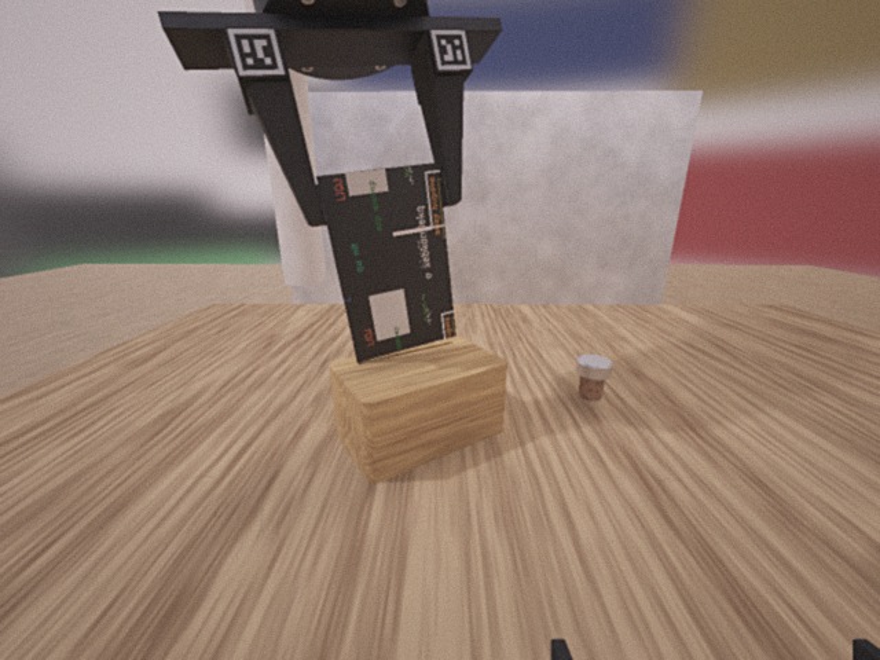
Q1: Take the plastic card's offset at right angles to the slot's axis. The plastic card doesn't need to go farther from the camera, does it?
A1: Yes, it does.
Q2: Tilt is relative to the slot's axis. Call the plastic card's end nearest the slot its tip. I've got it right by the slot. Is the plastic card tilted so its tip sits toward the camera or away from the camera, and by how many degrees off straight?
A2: Tip away from the camera, 3°
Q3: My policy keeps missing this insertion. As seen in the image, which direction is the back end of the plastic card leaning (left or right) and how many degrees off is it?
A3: Left, 7 degrees
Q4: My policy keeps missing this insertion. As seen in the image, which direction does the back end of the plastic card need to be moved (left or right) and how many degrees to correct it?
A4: Right, 7 degrees
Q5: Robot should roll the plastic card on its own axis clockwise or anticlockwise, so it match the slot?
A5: anticlockwise
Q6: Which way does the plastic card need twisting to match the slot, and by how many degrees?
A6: Counterclockwise, 10°
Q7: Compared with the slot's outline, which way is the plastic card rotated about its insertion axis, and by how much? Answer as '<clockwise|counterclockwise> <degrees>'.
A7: clockwise 10
